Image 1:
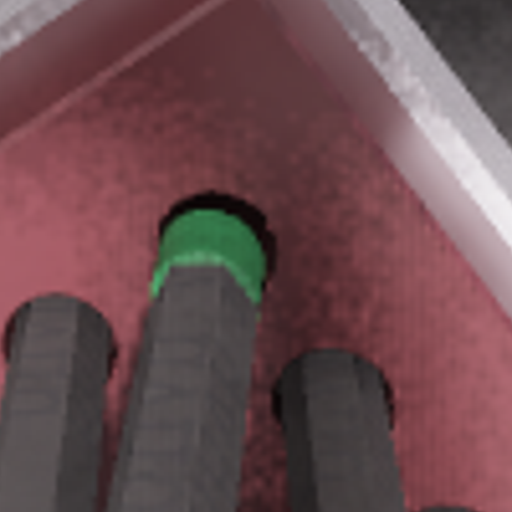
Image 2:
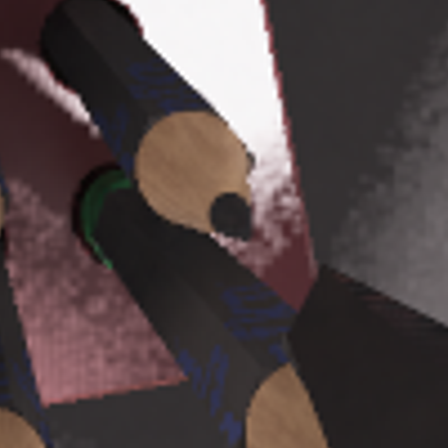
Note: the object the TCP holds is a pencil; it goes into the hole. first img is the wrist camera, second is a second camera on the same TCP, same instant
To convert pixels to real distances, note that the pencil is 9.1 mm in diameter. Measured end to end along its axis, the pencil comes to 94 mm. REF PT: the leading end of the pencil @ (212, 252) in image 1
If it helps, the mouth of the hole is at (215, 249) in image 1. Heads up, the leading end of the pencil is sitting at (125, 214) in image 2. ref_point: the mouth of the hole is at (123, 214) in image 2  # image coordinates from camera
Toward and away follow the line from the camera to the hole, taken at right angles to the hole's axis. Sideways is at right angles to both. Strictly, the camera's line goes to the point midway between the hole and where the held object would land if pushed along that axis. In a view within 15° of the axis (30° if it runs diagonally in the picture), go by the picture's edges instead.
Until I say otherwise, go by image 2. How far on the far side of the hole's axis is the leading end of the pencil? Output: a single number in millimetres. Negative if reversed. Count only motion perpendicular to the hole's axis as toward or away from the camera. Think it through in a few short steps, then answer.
Image 2: leading end at (125, 214), hole at (123, 214)
Image 1: leading end at (212, 252), hole at (215, 249)
Let g be the gap along the axis, d the offset away from image 2's camera, and s the offset to the right in image 2
s ≈ 0.2 mm
In image 2 it looks 0.0 mm out along the axis: 0.29 g + 0.96 d = 0.0
In image 1 it looks 0.2 mm out along the axis: 0.43 g - 0.74 d - 0.52 s = 0.2
Solving: g = 0.5 mm, d = -0.1 mm
Final answer: -0.1
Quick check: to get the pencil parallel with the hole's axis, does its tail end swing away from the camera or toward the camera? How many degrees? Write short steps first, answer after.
If it were straight, the pencil would be seen about 17° from end-on
It's seen about 11° from end-on
Its tail end leans 17 - 11 = 6° toward the camera, so its leading end points away from the camera
Final answer: 6° away
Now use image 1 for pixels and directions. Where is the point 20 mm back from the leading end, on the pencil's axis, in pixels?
(191, 380)
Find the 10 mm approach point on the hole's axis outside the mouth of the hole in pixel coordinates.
(216, 303)
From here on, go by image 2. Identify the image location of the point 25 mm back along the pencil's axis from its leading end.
(164, 259)
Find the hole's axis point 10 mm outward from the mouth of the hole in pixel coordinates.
(138, 242)
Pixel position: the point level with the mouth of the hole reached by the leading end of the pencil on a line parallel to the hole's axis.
(124, 212)
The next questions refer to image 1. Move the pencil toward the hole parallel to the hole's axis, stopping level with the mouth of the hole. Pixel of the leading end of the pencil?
(212, 249)
